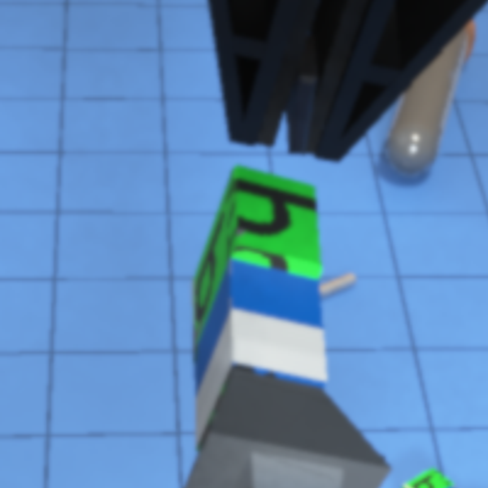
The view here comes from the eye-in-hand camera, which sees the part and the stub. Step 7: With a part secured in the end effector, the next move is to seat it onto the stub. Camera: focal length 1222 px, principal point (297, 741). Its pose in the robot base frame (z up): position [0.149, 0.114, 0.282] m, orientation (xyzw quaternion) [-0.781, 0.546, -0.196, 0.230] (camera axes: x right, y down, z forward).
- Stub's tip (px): (302, 119)
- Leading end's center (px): (251, 236)
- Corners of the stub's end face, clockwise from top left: (303, 82), (312, 83), (301, 154), (292, 153)
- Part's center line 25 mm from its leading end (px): (260, 452)
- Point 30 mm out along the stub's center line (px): (320, 363)
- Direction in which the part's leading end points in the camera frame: [-0.05, -0.90, 0.44]
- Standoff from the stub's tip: 11.3 mm
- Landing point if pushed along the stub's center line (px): (247, 151)
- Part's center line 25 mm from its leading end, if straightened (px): (260, 451)
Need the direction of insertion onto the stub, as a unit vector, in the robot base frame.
[0.91, 0.38, 0.15]
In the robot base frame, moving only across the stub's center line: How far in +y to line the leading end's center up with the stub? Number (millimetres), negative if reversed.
-4.9
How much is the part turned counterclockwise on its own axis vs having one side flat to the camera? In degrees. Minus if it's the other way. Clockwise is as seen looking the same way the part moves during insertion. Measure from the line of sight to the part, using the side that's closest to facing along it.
-20
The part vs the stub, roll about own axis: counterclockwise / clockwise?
Clockwise
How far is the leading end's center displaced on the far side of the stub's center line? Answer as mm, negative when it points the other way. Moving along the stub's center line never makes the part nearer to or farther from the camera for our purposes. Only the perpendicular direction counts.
3.0
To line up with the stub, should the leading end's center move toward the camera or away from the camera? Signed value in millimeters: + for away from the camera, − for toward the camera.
-3.0
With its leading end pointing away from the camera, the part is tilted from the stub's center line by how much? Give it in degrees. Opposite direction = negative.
0
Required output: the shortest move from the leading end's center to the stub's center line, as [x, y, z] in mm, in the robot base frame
[1.4, -4.9, 3.5]
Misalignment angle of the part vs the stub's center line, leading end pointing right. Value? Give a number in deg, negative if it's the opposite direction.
0
